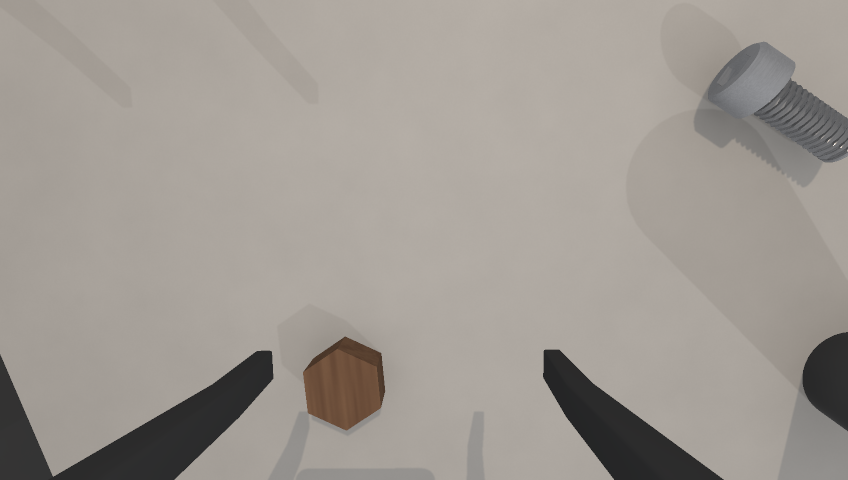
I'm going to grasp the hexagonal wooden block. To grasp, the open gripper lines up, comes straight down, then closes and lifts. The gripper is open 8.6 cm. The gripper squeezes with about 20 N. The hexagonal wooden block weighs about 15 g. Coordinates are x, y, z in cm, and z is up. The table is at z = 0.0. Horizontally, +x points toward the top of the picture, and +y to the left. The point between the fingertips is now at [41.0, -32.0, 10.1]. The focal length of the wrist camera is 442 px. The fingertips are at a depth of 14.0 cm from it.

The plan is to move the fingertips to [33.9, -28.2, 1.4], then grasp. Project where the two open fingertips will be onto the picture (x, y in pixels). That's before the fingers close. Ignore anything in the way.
[267, 427] and [428, 428]

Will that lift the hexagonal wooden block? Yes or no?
No
